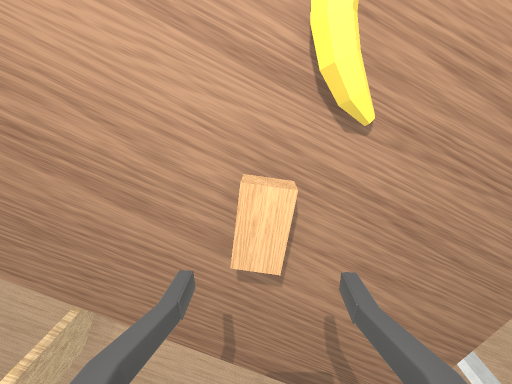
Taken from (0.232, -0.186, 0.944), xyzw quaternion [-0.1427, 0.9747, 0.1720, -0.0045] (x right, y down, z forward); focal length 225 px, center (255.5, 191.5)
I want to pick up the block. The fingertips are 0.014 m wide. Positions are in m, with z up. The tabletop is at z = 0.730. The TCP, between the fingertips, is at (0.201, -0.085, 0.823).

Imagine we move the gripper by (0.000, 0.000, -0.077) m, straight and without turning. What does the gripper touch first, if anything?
Nothing

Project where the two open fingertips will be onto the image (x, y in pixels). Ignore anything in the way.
(217, 224) and (315, 225)

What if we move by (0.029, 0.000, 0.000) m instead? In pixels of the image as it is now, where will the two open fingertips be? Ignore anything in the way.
(151, 268) and (297, 269)

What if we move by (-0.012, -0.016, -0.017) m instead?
(221, 250) and (357, 251)

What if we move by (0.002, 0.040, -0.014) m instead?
(187, 305) and (310, 308)

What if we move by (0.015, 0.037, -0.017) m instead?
(174, 295) and (295, 297)
